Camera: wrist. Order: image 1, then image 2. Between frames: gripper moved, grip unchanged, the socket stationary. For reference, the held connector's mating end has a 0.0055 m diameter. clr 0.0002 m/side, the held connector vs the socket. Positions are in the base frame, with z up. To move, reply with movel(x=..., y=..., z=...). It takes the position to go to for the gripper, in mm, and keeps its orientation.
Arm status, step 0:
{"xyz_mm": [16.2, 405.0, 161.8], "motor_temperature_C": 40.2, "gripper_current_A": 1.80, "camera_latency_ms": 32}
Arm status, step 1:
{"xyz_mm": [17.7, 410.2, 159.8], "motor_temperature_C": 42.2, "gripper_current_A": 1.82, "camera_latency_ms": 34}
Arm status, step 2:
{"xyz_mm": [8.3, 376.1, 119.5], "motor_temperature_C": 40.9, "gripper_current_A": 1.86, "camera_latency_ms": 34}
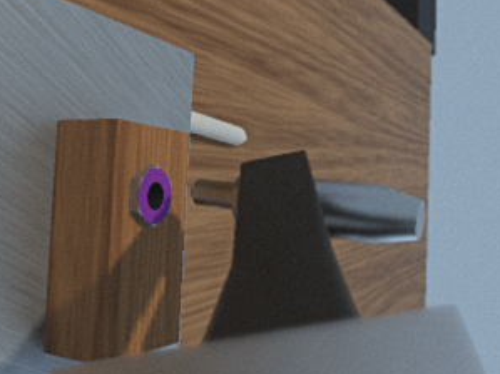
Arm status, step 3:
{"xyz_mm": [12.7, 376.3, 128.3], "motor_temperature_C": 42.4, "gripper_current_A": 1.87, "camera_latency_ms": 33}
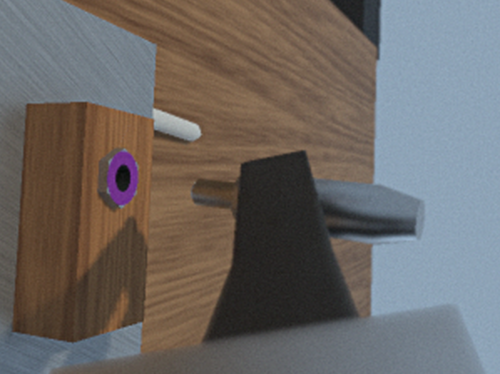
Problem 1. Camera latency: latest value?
33 ms

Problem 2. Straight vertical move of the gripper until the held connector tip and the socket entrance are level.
movel(x=12.7, y=376.3, z=112.2)
